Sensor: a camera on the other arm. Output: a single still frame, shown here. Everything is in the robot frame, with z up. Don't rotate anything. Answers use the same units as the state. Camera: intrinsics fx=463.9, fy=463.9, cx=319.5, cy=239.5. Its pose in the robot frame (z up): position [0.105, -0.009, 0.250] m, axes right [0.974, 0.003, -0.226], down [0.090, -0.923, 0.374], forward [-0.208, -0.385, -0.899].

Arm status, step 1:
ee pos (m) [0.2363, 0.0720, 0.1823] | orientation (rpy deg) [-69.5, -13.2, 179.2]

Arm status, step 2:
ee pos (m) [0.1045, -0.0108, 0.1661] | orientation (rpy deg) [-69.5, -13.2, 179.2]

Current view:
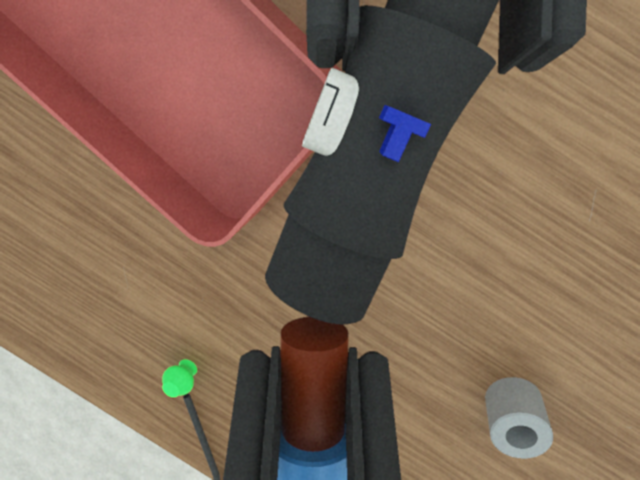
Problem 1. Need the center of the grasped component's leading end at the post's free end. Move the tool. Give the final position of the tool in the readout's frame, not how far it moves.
[0.1055, -0.0167, 0.1707]
